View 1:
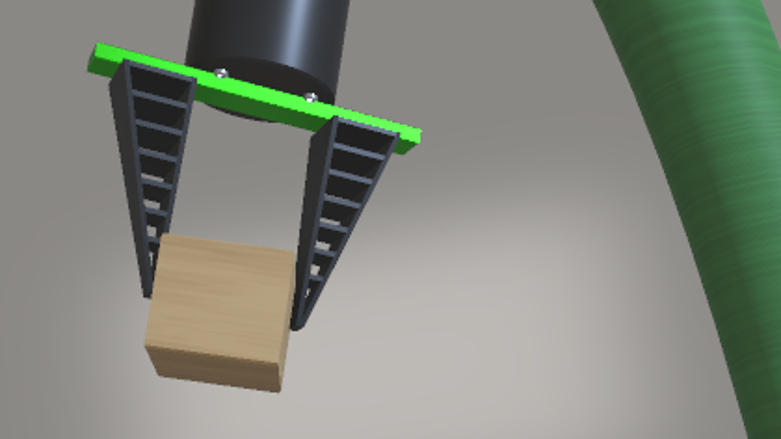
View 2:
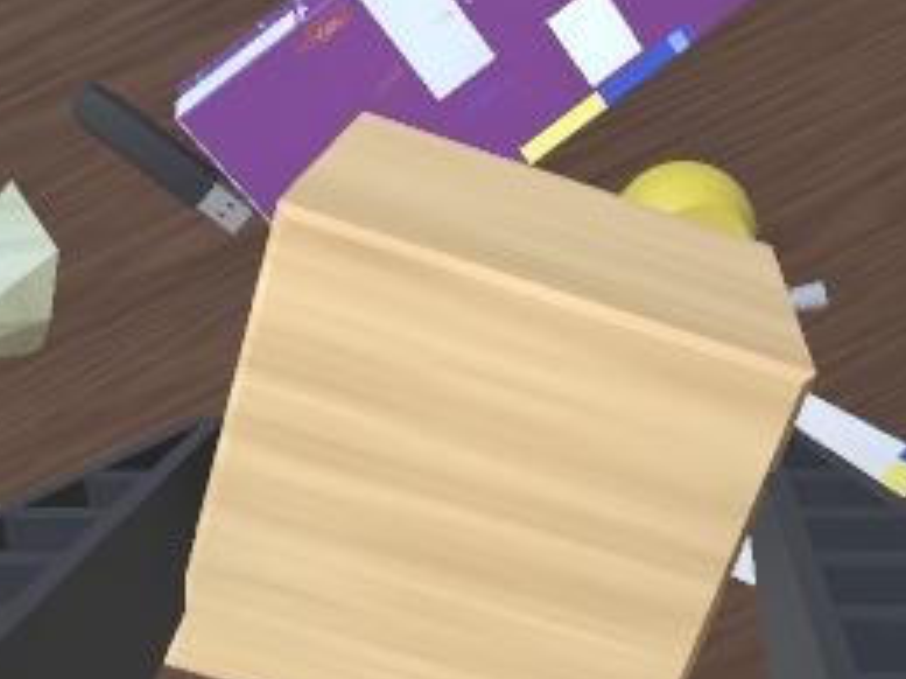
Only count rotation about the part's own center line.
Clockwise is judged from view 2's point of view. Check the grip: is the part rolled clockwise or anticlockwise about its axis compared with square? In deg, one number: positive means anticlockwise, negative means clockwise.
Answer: -19.0
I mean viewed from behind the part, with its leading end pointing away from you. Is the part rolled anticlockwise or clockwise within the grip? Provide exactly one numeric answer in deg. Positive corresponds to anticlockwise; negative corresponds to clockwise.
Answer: -19.0
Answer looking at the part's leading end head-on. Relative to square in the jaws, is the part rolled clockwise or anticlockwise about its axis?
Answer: anticlockwise
